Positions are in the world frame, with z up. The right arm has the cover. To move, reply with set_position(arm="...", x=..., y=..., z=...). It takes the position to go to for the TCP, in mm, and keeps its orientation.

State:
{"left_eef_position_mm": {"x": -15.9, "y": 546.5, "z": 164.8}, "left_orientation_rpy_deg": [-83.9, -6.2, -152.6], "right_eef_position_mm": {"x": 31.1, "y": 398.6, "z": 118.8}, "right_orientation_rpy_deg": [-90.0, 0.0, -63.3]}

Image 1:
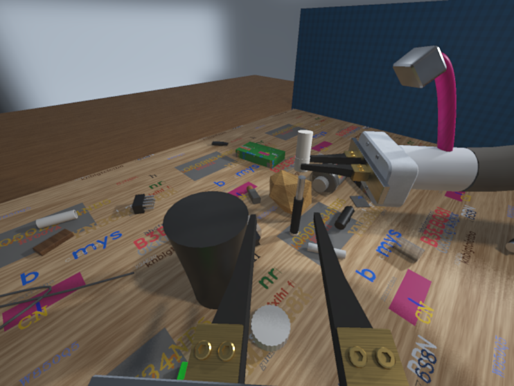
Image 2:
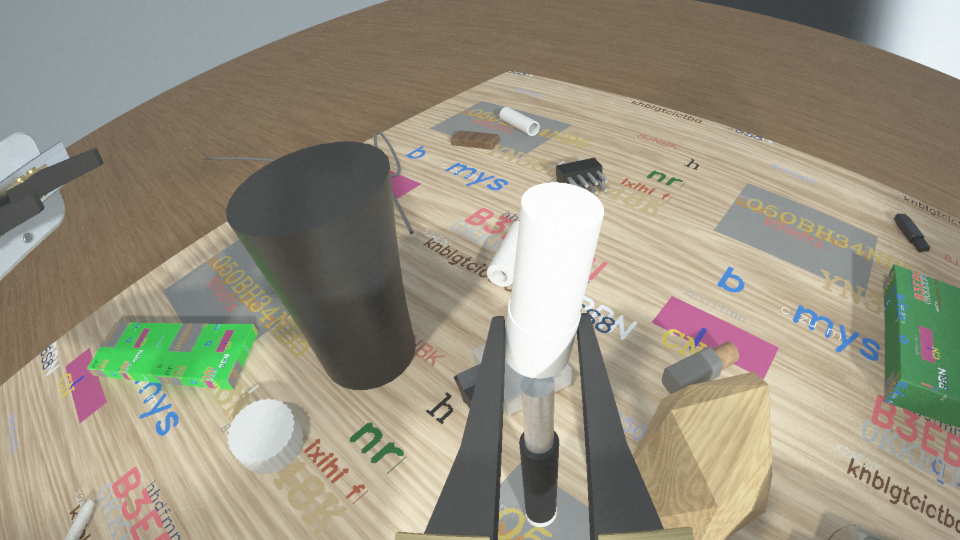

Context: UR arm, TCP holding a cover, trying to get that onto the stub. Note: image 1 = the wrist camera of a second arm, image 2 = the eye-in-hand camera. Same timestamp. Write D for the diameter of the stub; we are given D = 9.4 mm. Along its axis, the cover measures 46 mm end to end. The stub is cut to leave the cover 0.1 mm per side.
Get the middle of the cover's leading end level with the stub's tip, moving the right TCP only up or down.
set_position(arm="right", x=31.1, y=398.6, z=108.2)
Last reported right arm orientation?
[-90.0, 0.0, -63.3]
